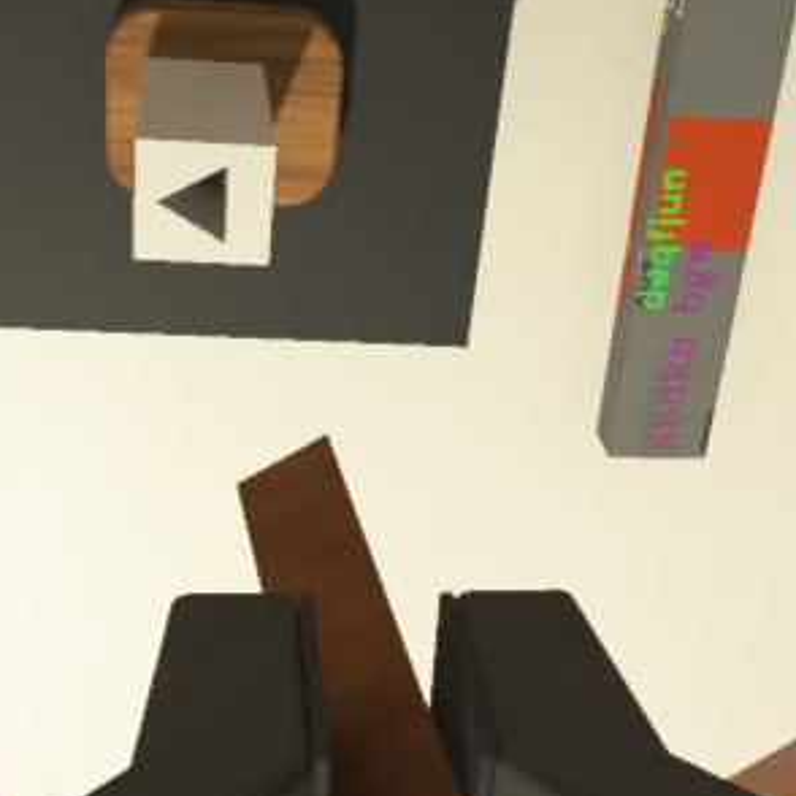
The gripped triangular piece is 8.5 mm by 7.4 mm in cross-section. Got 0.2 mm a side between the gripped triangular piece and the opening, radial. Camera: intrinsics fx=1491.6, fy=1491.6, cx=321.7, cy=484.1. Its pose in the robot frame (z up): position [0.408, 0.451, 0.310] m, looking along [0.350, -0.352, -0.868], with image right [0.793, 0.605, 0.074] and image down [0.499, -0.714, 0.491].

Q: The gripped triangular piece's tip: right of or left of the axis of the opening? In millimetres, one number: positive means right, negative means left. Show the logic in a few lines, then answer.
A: Tip at [295, 478], opening at [203, 203]
Gap along the axis ≈ 57.3 mm
Pushed straight in, it lands at [266, 236]
Its miss has a component of 60.0 px right
Scale that way ≈ 8.74 px/mm
Offset = 60.0 / 8.74 = 6.9 mm
So: 6.9
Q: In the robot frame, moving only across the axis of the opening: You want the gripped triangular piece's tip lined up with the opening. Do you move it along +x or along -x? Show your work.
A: Move right ≈ -6.9 mm, along [0.77, 0.64, 0.00]
Move farther from the camera ≈ -4.4 mm, along [0.64, -0.77, 0.00]
x: -6.9 × 0.77 + -4.4 × 0.64 = -8.1 mm
So: -x
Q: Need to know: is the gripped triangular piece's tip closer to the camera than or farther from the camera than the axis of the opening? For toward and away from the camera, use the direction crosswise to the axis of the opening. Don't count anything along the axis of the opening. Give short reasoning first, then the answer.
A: Tip at [295, 478], opening at [203, 203]
Gap along the axis ≈ 57.3 mm
Pushed straight in, it lands at [266, 236]
Its miss has a component of 36.8 px farther from the camera
Scale that way ≈ 8.37 px/mm
Offset = 36.8 / 8.37 = 4.4 mm
So: Farther
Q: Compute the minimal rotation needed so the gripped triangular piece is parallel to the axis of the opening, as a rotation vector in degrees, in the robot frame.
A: [3, -4, 0]
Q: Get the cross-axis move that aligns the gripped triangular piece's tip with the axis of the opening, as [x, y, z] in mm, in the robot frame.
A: [-8.1, -1.0, 0.0]
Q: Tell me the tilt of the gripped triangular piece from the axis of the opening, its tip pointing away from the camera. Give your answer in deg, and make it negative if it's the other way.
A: 0
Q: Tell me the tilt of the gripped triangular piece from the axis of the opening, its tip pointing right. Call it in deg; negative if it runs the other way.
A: -5
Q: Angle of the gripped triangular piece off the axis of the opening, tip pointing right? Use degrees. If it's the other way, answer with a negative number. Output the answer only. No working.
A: -5
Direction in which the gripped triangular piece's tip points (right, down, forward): [-0.16, -0.49, 0.86]
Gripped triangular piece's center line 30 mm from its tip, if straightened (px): [322, 705]
